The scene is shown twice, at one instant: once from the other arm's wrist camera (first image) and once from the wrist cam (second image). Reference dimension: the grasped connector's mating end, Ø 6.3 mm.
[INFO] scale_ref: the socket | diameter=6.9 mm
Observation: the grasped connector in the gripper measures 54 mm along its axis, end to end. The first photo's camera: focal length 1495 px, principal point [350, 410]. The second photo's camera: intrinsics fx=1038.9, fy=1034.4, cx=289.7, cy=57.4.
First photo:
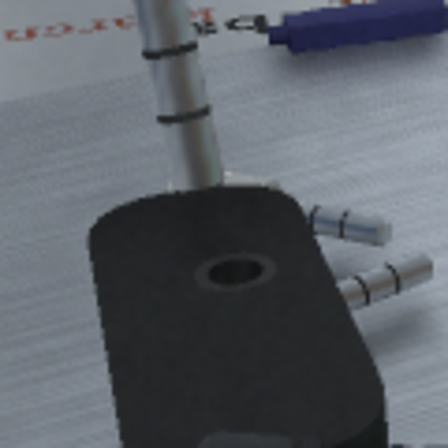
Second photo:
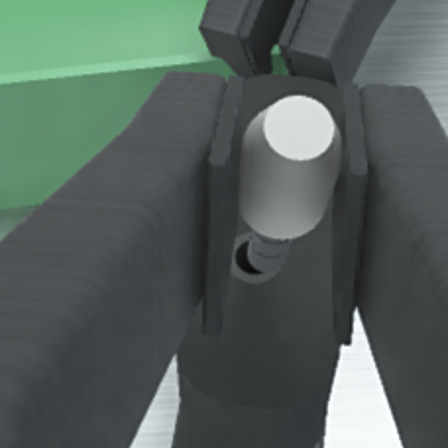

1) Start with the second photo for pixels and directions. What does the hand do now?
Tilt the grasped connector's upper end 3° to the left and 11° away from the viewer, pivoting on its tip. Move the grasped connector 2.1 mm to the left and 4.2 mm away from the viewer. Then guide it straight in.
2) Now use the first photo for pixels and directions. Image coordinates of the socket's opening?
[235, 272]
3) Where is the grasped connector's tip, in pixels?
[201, 190]
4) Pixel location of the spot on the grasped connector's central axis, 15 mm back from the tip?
[173, 65]
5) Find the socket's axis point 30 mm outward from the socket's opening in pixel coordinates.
[203, 29]
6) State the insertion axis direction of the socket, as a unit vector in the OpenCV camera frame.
[0.07, 0.84, 0.54]
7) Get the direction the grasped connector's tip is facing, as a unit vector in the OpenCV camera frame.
[0.17, 0.91, 0.39]
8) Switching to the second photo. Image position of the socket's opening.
[254, 257]
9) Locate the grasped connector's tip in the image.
[266, 255]
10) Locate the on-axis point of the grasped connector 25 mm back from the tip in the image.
[278, 206]
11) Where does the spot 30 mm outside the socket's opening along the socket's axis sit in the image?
[259, 167]
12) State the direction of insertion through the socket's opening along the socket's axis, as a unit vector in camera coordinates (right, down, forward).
[-0.05, 0.61, 0.79]
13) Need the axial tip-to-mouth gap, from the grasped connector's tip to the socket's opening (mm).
9.4 mm
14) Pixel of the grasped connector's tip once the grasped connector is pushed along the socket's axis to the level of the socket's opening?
[264, 280]
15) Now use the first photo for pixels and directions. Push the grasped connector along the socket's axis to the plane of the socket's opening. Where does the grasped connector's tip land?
[211, 260]
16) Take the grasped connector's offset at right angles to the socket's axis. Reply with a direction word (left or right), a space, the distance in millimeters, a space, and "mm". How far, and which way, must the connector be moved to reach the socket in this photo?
right 2.7 mm
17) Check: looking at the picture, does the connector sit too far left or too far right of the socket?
Too far left
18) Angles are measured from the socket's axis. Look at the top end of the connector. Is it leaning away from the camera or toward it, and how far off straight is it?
Away from the camera, 10 degrees
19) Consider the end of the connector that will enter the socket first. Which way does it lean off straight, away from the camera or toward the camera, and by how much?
Toward the camera, 10°
